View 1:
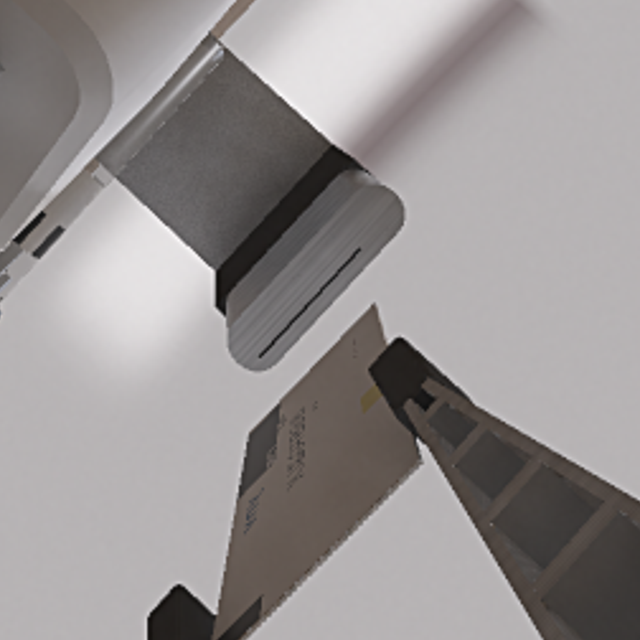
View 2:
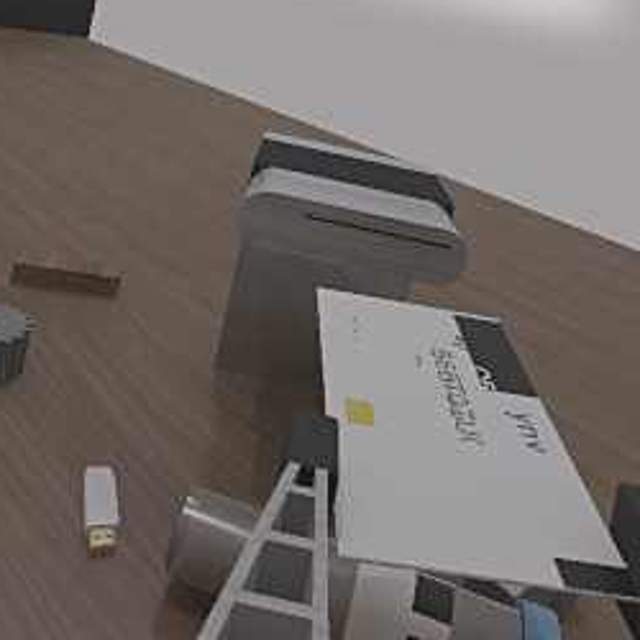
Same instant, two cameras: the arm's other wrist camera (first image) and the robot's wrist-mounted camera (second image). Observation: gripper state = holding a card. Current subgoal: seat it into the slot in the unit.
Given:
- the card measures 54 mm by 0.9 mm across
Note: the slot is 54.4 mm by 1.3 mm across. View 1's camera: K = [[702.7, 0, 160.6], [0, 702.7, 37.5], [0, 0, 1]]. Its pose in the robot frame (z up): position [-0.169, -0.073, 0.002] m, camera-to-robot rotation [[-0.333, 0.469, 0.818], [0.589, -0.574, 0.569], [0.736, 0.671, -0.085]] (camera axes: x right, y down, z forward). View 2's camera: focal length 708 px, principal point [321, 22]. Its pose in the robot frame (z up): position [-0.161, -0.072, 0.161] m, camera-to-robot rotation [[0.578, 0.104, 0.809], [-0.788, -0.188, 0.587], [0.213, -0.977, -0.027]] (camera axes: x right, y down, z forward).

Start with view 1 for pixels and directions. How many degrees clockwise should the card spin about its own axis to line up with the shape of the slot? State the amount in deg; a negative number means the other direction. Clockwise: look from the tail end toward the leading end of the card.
0

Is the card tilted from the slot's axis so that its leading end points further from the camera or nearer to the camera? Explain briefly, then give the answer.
If it were straight, the card would be seen about 24° from end-on
It's seen about 21° from end-on
Its tail end leans 24 - 21 = 3° nearer to the camera, so its leading end points further from the camera
Answer: Further

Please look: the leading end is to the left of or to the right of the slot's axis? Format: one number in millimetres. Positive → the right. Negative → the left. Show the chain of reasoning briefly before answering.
Leading end at [311, 369], slot at [310, 302]
Gap along the axis ≈ 52.0 mm
Pushed straight in, it lands at [292, 307]
Its miss has a component of 18.0 px to the left
Scale that way ≈ 2.75 px/mm
Offset = 18.0 / 2.75 = 6.5 mm
Answer: -6.5

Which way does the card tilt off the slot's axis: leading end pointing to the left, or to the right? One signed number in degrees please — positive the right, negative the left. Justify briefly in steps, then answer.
Leading end at [311, 369]
50 mm back along its center line: [312, 460]
If it were straight, that would be at [342, 467]
The difference has a component of 26.1 px to the left
At about 4.54 px/mm, that's 26.1 / 4.54 = 5.7 mm
Its tail end leans asin(5.7 / 50) = 7° that way, so its leading end points to the right
Answer: 7
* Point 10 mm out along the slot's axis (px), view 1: [313, 312]
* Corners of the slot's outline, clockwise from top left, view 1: [357, 249], [360, 251], [262, 356], [260, 354]
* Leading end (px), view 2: [408, 304]
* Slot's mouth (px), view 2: [377, 231]
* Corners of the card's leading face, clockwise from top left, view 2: [321, 287], [493, 318], [492, 320], [321, 290]
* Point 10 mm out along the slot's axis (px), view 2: [379, 240]
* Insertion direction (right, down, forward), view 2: [0.00, -0.03, 1.00]
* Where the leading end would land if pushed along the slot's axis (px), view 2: [390, 243]

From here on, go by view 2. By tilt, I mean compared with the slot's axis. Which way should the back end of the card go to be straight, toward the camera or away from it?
Toward the camera, by 8°.
